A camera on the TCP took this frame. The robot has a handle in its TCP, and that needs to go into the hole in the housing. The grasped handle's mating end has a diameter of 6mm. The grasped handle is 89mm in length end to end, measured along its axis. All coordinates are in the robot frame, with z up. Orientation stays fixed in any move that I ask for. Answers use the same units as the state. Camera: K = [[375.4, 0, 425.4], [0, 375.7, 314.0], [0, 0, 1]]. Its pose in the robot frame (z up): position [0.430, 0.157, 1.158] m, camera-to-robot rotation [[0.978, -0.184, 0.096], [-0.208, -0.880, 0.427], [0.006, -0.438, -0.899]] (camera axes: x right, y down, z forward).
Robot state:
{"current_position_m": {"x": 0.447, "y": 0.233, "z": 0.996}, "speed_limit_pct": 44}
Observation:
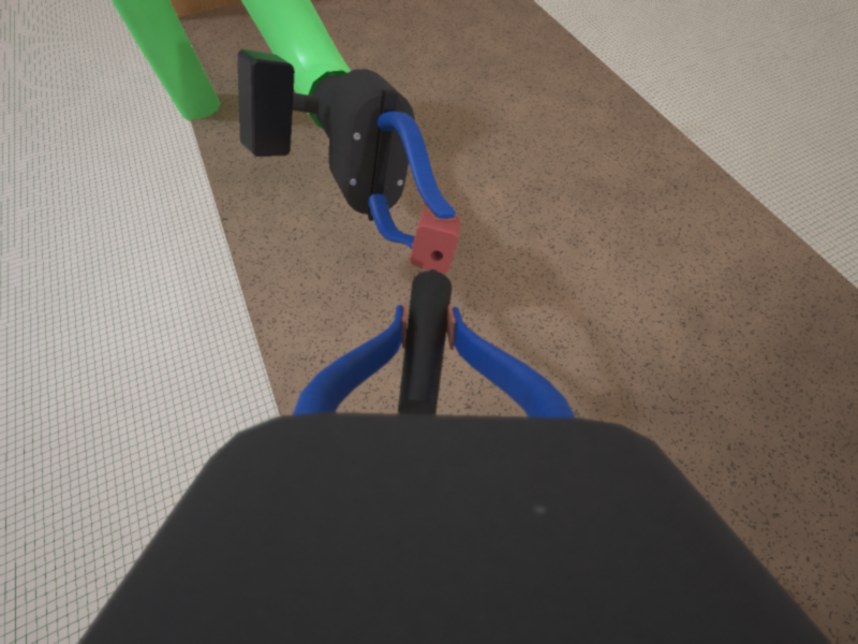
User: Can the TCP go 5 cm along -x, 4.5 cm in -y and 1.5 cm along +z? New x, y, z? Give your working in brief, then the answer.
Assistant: Now at {"x": 0.447, "y": 0.233, "z": 0.996}
Move by {"x": -0.050, "y": -0.045, "z": 0.015}
x: 0.447 - 0.050 = 0.397
y: 0.233 - 0.045 = 0.188
z: 0.996 + 0.015 = 1.011
Answer: {"x": 0.397, "y": 0.188, "z": 1.011}
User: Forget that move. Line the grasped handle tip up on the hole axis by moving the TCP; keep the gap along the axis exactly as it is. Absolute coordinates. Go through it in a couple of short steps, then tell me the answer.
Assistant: Now at {"x": 0.447, "y": 0.233, "z": 0.996}
Move by {"x": 0.001, "y": 0.001, "z": 0.004}
x: 0.447 + 0.001 = 0.448
y: 0.233 + 0.001 = 0.234
z: 0.996 + 0.004 = 1.000
Answer: {"x": 0.448, "y": 0.234, "z": 1.000}
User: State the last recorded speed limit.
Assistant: 44%
